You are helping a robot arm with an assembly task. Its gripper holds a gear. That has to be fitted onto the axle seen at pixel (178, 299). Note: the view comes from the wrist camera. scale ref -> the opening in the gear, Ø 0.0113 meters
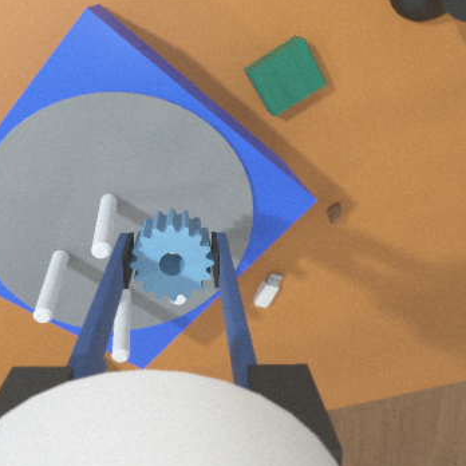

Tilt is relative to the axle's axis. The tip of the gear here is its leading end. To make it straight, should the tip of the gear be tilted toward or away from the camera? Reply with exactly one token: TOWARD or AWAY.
TOWARD

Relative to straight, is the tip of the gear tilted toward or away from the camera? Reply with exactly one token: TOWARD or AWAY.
AWAY

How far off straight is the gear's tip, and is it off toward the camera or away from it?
11°, away from the camera

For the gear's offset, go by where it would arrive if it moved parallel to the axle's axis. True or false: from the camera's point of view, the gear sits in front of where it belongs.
True

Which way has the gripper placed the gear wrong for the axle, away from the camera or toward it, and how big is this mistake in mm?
Toward the camera, 41.2 mm.

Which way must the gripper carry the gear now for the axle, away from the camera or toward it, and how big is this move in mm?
Away from the camera, 41.2 mm.

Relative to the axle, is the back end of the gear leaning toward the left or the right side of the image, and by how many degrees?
Toward the left side, 5 degrees

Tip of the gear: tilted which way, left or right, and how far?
5° to the right

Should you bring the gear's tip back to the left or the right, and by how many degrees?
The left, 5°
